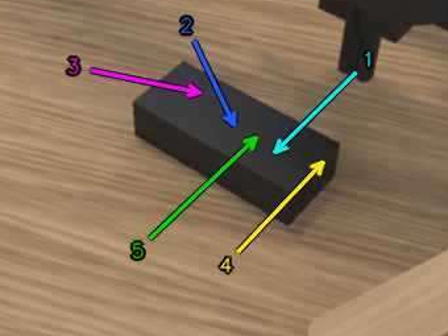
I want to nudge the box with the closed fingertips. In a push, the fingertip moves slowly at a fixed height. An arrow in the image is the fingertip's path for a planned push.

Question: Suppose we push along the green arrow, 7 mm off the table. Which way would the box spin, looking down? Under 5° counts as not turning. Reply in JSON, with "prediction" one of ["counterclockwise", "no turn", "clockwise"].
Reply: {"prediction": "counterclockwise"}
